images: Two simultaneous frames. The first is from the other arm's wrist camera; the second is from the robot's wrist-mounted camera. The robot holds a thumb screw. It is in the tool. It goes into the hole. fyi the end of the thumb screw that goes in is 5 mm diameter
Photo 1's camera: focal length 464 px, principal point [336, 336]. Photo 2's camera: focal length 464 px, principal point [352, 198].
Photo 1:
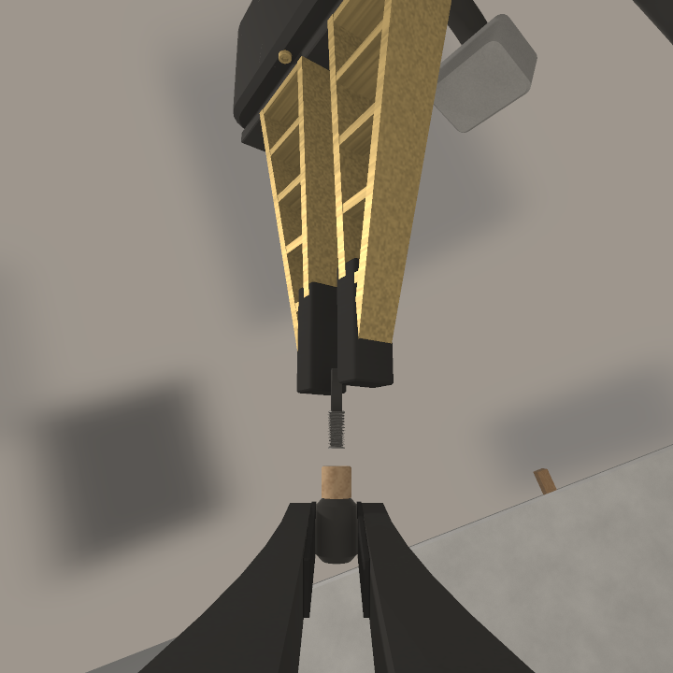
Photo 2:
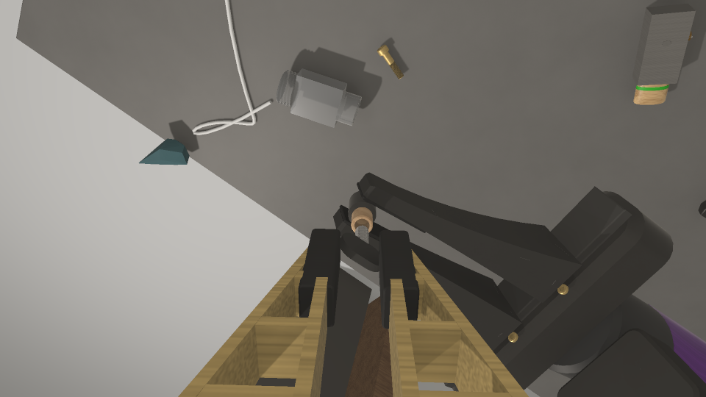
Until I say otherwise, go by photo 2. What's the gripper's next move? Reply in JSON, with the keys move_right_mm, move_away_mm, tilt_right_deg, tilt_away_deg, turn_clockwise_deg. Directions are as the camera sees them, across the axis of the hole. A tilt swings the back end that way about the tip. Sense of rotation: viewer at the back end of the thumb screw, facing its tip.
{"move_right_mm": 0.0, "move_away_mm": 0.0, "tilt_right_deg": 0, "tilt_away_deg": 0, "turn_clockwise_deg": 0}

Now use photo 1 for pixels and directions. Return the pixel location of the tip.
[336, 448]

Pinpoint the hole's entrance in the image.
[336, 466]

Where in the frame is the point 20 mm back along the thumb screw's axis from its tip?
[336, 377]

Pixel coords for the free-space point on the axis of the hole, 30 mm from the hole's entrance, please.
[336, 359]

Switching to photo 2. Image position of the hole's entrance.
[362, 225]

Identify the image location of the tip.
[362, 231]

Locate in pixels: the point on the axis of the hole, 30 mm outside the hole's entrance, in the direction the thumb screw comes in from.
[361, 266]

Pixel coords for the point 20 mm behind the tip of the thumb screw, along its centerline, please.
[361, 258]

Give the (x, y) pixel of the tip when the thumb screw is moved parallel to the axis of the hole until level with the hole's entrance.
[362, 225]

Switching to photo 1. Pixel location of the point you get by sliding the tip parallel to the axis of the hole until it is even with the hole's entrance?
[336, 466]
